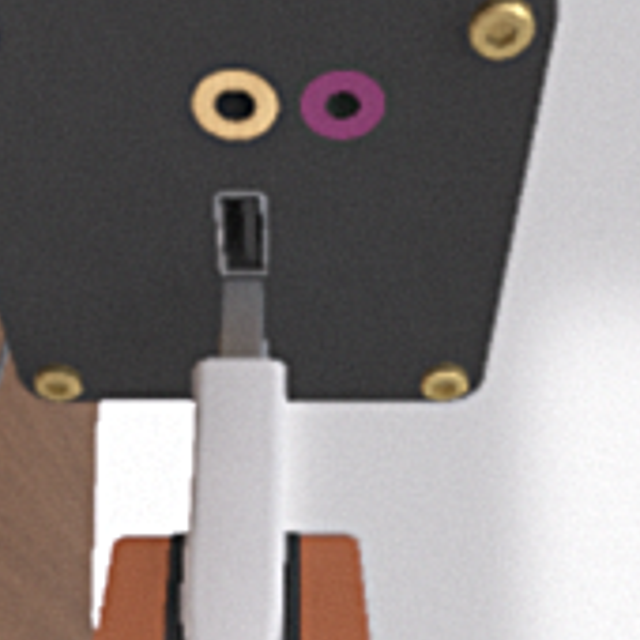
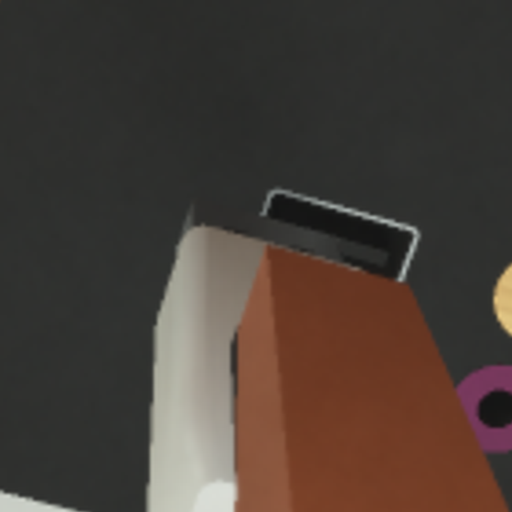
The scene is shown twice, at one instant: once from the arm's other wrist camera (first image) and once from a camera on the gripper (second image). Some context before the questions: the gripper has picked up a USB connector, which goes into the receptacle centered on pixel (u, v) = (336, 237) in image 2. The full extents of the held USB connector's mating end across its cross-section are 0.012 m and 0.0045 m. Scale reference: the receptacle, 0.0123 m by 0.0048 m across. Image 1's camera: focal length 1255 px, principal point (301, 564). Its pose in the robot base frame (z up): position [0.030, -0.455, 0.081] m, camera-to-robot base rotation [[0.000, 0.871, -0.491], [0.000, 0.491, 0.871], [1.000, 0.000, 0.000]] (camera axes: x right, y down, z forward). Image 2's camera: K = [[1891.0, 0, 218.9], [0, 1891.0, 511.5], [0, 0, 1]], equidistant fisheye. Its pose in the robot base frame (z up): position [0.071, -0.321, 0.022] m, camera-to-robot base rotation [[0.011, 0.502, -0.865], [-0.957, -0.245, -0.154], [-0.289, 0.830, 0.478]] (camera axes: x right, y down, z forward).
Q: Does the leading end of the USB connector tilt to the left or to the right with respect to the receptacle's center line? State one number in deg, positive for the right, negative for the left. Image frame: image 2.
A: 0
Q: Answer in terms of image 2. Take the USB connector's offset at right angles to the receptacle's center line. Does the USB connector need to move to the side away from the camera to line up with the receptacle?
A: Yes
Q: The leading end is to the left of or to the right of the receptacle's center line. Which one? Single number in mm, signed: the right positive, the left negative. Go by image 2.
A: -6
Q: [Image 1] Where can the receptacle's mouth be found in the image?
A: (242, 235)
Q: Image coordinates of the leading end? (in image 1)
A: (244, 313)
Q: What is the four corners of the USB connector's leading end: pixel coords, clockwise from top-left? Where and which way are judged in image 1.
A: (222, 278), (262, 278), (264, 346), (227, 346)
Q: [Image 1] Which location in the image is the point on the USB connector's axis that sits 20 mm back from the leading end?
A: (240, 455)
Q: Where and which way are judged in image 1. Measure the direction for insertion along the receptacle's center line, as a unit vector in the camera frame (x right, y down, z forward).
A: [0.00, -0.87, 0.49]
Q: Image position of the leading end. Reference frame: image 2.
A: (258, 241)
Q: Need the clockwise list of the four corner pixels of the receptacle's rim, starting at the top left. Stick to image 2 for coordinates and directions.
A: (273, 191), (416, 232), (397, 283), (256, 243)
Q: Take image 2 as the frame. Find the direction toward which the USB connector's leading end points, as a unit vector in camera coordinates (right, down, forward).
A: [-0.01, -0.50, 0.86]
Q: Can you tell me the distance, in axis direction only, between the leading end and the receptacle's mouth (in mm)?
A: 6 mm
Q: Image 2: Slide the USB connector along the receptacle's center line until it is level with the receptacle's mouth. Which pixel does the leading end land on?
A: (256, 215)
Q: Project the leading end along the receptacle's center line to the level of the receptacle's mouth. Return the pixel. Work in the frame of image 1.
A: (245, 277)
